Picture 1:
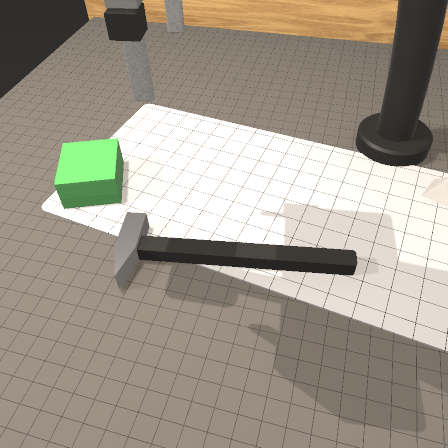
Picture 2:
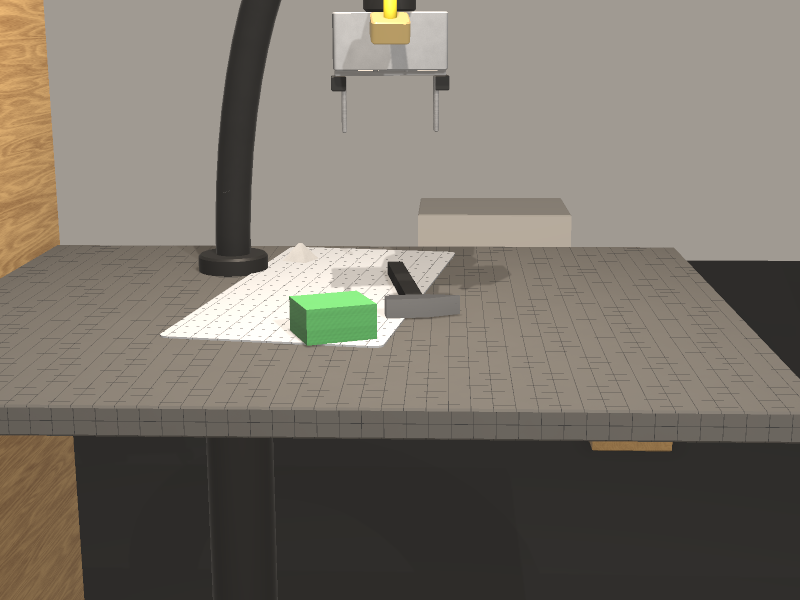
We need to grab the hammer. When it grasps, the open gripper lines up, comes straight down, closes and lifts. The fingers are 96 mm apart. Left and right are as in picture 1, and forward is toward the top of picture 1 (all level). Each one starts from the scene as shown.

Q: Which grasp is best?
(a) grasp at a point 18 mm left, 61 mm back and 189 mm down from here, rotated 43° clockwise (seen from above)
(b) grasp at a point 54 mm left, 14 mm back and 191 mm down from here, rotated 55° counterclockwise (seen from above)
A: (b)

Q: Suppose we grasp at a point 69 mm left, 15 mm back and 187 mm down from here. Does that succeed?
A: No

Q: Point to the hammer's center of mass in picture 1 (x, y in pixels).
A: [146, 244]
